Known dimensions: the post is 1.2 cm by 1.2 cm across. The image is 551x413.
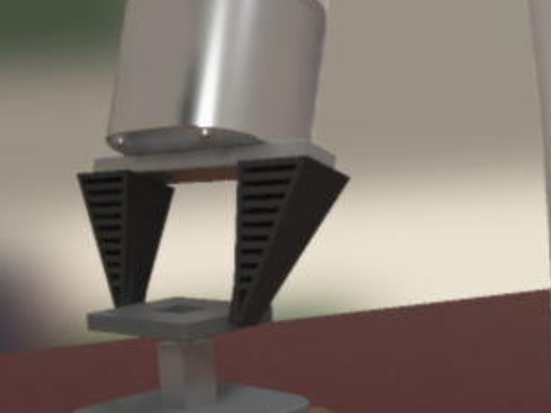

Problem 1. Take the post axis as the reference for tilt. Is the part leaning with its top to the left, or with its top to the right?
Top to the right

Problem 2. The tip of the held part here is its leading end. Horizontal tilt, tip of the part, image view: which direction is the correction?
Right
